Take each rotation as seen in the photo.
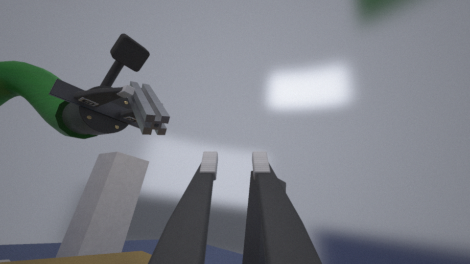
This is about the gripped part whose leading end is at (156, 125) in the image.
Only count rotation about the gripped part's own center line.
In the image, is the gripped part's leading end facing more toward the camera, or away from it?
Toward
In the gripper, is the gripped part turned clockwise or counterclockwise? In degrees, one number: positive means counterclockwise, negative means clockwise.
+21
